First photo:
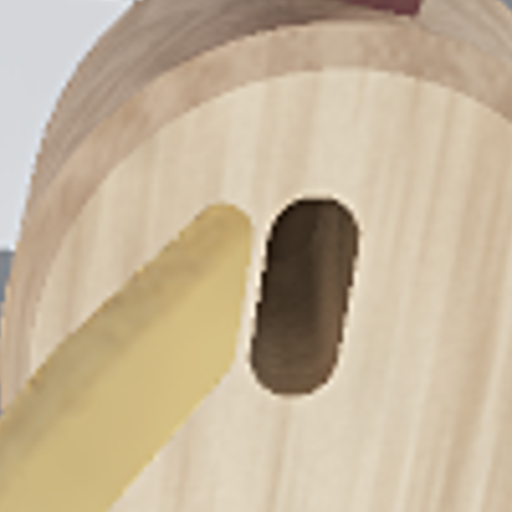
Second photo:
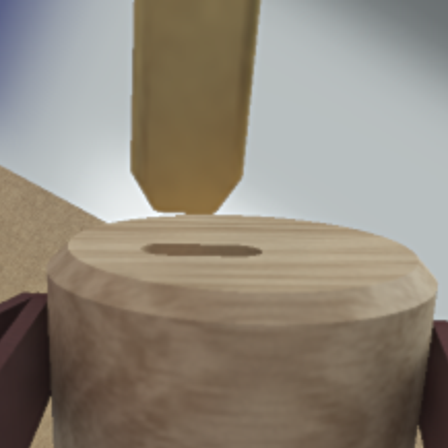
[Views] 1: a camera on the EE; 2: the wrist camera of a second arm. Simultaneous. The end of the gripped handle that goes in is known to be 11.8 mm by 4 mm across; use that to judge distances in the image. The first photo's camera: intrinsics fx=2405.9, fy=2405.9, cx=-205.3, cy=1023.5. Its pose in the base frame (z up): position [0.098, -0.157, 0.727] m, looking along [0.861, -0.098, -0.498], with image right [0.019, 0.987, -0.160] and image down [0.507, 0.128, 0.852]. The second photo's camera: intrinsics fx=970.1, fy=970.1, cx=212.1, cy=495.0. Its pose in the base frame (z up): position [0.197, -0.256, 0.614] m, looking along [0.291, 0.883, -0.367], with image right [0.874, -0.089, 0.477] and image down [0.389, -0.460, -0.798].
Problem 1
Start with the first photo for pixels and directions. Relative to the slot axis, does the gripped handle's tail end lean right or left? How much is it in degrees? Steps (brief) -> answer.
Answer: Leading end at (229, 277)
30 mm back along its center line: (97, 416)
If it were straight, that would be at (236, 426)
The difference has a component of 137.5 px left
At about 17.72 px/mm, that's 137.5 / 17.72 = 7.8 mm
Its tail end leans asin(7.8 / 30) = 15° that way, so its leading end points right
Final answer: left, 15°
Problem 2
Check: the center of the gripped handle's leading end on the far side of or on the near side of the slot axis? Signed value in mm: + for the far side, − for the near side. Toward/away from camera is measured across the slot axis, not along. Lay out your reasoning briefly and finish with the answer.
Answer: The first photo: leading end at (229, 277), slot at (303, 298)
The second photo: leading end at (184, 209), slot at (201, 250)
Let g be the gap along the axis, d the offset away from the first photo's camera, and s the offset to the right in the first photo
s ≈ -4.8 mm
In the first photo it looks -2.3 mm out along the axis: 0.28 g + 0.96 d + 0.05 s = -2.3
In the second photo it looks 4.2 mm out along the axis: 0.98 g + 0.07 d + 0.2 s = 4.2
Solving: g = 5.5 mm, d = -3.8 mm
Final answer: -3.8
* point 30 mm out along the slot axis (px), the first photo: (323, 445)
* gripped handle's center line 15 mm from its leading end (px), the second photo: (193, 62)
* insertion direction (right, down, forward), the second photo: [-0.04, 0.89, 0.45]
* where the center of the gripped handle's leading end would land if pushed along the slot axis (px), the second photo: (183, 260)
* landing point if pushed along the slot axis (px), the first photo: (228, 255)
